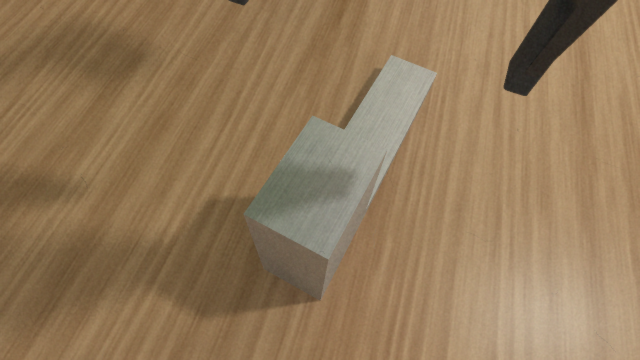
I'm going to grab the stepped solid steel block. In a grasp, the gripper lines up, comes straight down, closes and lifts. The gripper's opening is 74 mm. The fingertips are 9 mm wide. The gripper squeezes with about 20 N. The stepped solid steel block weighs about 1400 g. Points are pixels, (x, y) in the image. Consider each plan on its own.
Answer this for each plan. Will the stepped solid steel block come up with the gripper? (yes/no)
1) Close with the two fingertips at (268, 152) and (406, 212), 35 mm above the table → yes
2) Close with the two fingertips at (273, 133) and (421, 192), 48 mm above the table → yes
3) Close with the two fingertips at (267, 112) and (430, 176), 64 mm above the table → yes
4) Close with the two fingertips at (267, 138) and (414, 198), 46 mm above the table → yes
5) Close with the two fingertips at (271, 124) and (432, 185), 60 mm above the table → yes
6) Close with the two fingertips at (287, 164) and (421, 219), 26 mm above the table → yes
